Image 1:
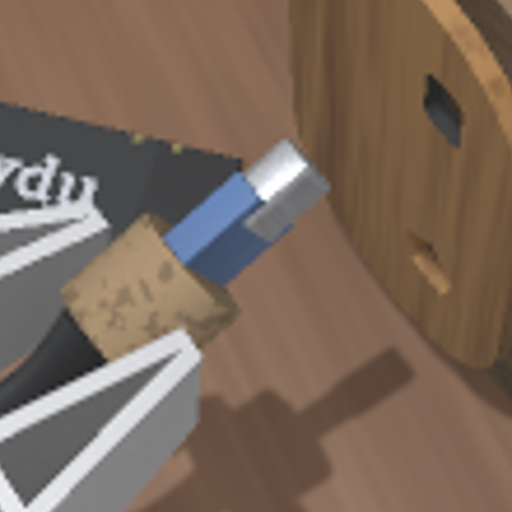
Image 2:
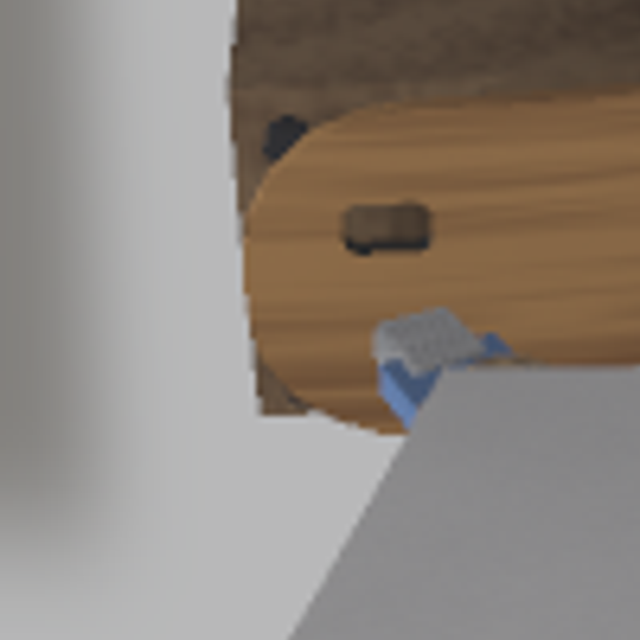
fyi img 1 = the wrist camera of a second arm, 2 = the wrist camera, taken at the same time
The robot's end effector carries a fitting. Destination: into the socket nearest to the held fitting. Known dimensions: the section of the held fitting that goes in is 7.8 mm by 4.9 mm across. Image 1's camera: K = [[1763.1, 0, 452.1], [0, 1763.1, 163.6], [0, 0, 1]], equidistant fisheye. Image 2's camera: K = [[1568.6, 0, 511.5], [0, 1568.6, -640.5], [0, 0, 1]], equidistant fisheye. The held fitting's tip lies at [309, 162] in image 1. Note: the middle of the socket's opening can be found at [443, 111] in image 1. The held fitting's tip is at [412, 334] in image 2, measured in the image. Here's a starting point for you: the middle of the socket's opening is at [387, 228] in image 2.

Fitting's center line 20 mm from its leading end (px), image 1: [160, 293]
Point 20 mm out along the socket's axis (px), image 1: [279, 214]
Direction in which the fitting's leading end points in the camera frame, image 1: [0.75, -0.66, 0.00]
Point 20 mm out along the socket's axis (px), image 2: [399, 341]
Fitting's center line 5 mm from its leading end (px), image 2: [435, 361]
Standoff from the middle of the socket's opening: 13.9 mm
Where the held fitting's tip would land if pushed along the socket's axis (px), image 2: [403, 258]
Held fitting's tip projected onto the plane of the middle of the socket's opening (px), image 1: [420, 92]
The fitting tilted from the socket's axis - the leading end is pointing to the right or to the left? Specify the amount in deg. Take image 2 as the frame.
Left, 21°
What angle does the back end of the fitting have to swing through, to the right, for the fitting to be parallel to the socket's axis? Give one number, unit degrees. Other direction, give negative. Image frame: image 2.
-21
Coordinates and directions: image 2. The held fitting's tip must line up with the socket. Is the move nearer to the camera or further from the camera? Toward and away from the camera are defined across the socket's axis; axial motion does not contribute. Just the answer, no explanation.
Nearer
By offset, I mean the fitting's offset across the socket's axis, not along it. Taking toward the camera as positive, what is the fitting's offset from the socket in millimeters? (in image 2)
-3.7 mm
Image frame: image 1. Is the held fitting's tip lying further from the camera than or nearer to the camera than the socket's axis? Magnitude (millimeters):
Further, 2.8 mm
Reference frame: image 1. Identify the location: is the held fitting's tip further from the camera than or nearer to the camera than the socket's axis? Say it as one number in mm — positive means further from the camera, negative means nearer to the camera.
2.8
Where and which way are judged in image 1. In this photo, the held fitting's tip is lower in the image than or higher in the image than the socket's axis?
Higher
